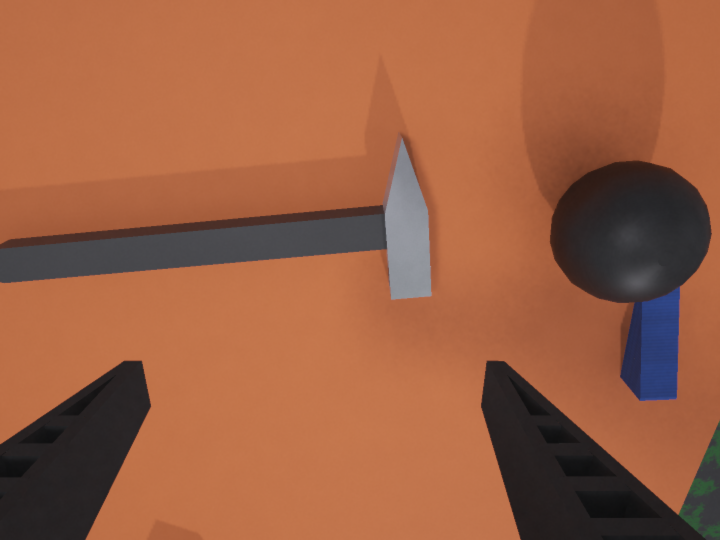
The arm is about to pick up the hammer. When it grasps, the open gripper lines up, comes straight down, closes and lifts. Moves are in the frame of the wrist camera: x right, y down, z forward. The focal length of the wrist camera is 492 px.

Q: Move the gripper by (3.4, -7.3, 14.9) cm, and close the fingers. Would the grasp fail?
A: No

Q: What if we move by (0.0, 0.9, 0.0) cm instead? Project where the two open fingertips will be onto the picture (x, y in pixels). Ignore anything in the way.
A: (146, 418) and (483, 418)

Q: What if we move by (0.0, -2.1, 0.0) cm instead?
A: (146, 298) and (483, 298)
